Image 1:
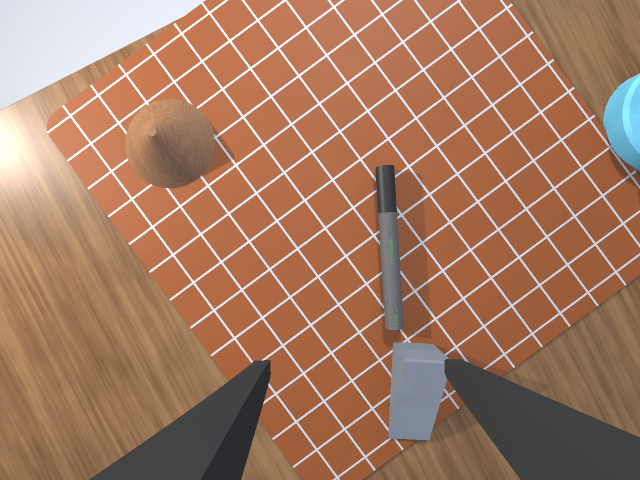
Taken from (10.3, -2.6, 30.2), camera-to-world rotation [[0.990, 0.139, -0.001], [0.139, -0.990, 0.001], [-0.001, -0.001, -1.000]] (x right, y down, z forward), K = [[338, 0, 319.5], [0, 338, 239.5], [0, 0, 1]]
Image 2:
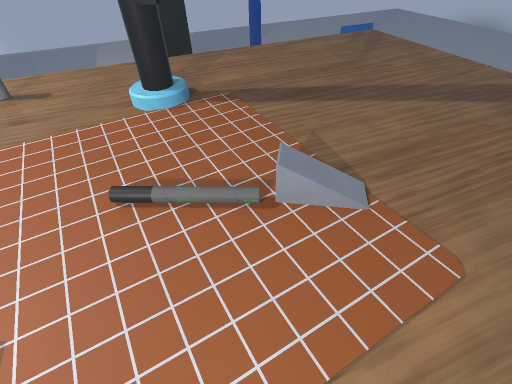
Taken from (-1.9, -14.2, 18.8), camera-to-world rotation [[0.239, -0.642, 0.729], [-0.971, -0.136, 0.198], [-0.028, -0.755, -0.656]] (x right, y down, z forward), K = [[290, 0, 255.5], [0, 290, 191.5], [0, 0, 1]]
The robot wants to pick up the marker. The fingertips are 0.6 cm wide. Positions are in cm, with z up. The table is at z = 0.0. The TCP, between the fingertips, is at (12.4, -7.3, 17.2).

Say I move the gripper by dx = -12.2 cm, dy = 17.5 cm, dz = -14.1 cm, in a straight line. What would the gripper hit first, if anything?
Nothing

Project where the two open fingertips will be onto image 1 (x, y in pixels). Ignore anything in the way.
(176, 64) and (259, 63)

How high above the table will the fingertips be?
3.1 cm
